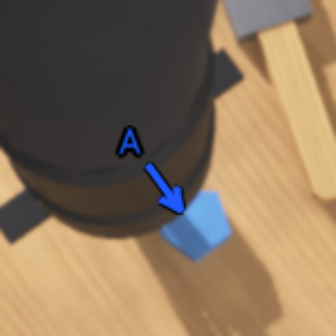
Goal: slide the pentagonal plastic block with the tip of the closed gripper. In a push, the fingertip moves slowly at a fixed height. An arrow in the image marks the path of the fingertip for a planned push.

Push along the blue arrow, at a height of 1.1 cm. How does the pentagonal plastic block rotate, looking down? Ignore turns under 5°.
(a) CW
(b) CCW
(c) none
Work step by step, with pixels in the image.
The push goes from [149, 166] to [180, 209].
In the image, it goes mostly down.
The center of mass is at [195, 224].
The push's line passes through the center of mass.
Pushing down, through the center of mass, slides it with almost no turn.
Answer: c
